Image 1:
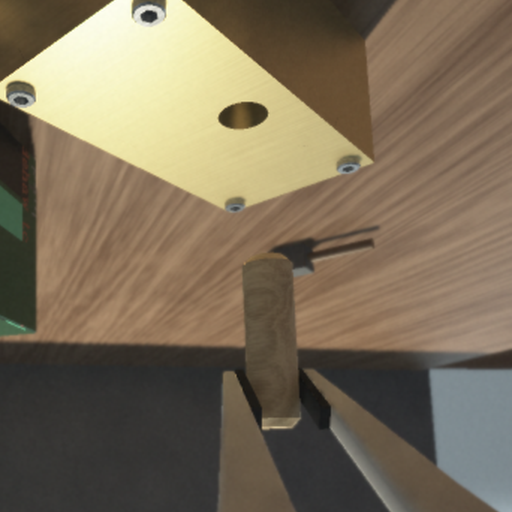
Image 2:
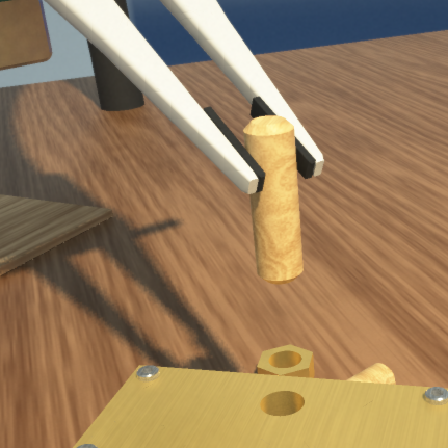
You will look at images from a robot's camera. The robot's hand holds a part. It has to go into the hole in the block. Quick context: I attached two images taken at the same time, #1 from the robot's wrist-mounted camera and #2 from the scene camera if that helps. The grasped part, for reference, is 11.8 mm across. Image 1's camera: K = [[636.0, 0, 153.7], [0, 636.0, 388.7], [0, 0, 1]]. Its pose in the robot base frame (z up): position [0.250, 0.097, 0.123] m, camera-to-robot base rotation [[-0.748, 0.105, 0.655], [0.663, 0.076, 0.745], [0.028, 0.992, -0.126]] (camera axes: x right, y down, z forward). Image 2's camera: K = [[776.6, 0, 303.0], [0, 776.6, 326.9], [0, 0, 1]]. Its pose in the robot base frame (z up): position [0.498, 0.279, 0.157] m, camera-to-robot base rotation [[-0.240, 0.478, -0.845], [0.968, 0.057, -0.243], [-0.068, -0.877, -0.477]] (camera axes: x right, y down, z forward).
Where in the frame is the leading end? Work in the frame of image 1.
[266, 257]
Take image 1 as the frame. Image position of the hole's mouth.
[243, 116]
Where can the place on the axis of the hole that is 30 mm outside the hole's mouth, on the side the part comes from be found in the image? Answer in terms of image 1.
[248, 233]
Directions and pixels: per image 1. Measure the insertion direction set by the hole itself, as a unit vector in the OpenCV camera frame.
[-0.03, -0.99, 0.13]
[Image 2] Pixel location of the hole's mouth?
[282, 403]
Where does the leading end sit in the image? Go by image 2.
[280, 277]
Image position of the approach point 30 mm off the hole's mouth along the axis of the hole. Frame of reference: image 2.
[272, 305]
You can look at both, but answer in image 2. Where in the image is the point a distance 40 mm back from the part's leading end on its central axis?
[268, 120]
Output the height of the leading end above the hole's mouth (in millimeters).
36.5 mm
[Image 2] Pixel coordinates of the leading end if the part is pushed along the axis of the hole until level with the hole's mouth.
[291, 396]
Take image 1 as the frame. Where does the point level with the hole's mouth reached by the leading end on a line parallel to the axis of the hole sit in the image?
[258, 113]
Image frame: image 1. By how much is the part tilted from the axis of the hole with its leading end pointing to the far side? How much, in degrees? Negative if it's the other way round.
-1
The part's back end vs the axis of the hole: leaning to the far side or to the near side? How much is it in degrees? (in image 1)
Far side, 1°
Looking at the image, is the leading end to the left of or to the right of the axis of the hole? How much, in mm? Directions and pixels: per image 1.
Right, 3.9 mm
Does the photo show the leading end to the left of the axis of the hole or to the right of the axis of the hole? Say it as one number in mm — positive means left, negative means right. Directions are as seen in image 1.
-3.9
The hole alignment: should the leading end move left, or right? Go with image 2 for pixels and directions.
Left
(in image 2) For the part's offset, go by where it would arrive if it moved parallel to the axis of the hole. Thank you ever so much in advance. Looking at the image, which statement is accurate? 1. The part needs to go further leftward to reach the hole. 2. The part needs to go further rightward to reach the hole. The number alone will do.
1
